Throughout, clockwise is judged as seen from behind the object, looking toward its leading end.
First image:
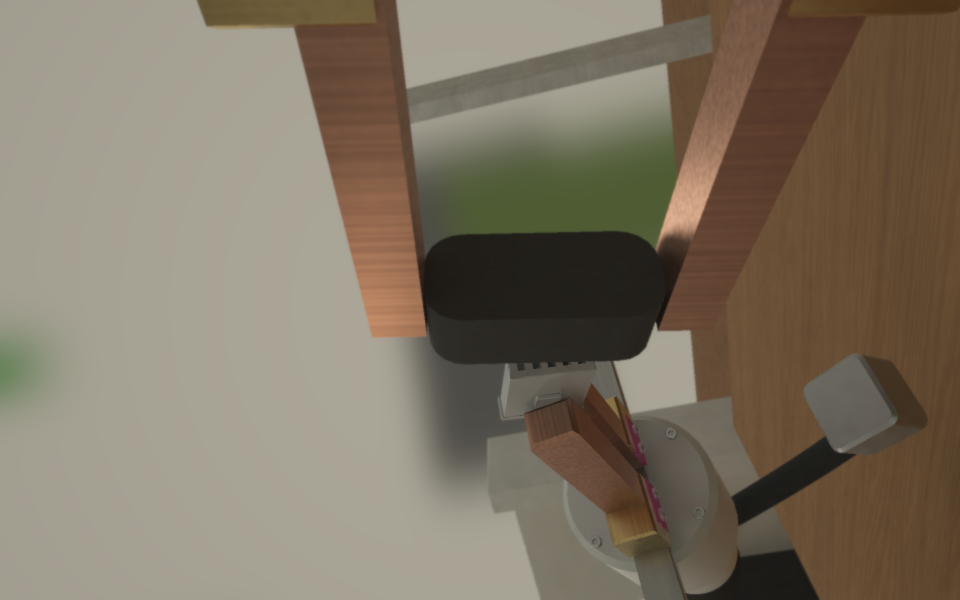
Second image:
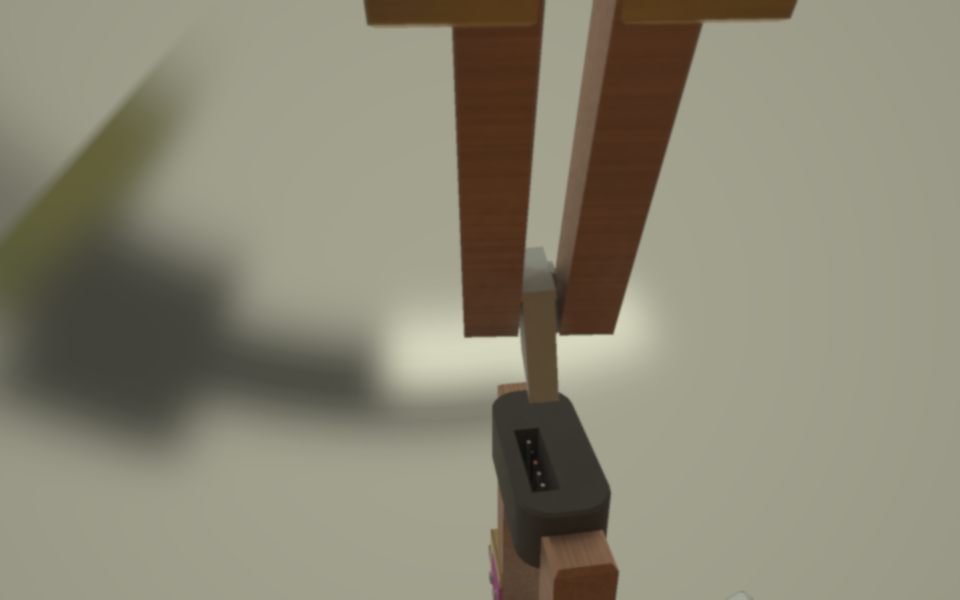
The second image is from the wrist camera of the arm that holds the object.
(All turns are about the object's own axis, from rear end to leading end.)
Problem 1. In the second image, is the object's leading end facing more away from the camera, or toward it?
away
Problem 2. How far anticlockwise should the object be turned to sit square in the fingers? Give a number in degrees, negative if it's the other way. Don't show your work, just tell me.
0
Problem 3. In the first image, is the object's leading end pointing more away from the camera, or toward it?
toward
